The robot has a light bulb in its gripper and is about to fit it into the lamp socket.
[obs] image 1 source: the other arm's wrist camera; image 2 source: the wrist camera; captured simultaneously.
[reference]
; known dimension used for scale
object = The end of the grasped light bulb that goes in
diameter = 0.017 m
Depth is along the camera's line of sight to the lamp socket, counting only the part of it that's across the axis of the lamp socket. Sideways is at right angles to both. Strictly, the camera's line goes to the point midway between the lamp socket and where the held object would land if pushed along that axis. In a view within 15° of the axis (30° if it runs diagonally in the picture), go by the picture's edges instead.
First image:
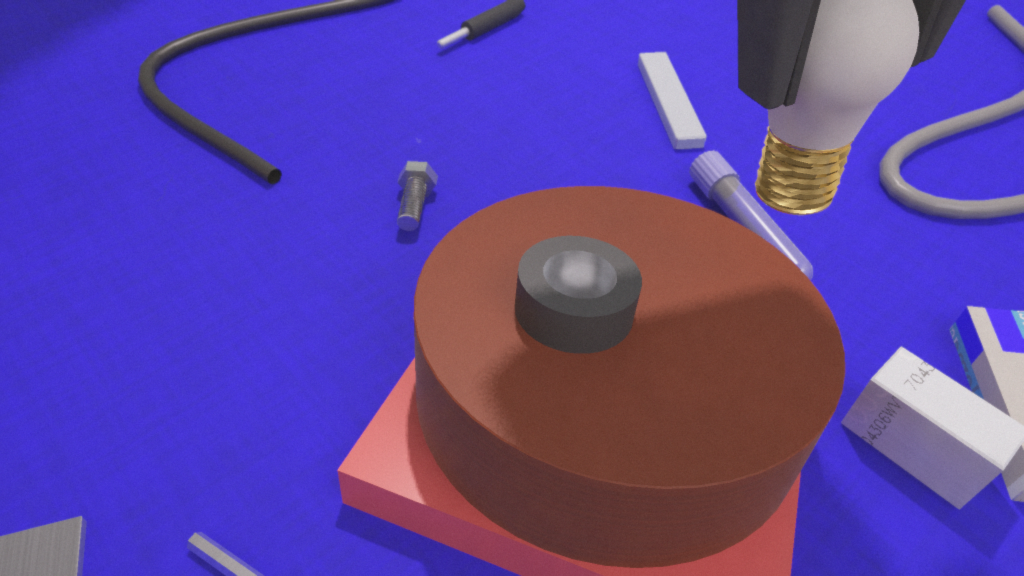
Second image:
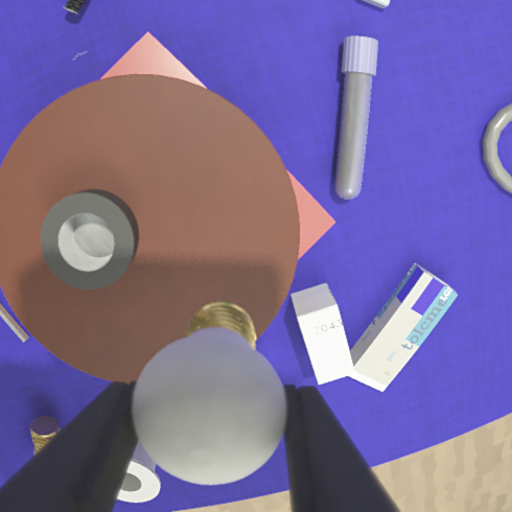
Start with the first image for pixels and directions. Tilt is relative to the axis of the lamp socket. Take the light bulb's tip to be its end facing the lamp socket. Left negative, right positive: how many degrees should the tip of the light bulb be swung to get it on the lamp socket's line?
-5°
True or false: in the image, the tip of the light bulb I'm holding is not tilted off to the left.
True
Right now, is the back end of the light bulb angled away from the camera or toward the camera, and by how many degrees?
Toward the camera, 5 degrees
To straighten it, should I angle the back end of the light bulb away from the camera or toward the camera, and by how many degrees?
Away from the camera, 5 degrees
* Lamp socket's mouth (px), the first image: (580, 273)
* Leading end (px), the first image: (793, 193)
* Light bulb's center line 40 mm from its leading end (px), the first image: (842, 16)
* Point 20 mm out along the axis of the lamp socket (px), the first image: (591, 205)
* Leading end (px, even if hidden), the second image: (222, 331)
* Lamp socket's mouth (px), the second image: (85, 242)
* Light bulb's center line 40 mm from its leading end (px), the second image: (206, 426)
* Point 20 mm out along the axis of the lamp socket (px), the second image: (67, 258)
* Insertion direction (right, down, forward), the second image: [-0.13, -0.20, 0.97]
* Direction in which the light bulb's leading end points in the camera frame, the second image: [0.00, -0.20, 0.98]
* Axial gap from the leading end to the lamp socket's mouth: 26 mm
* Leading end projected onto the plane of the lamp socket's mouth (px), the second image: (217, 296)
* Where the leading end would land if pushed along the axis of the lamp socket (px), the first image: (757, 283)
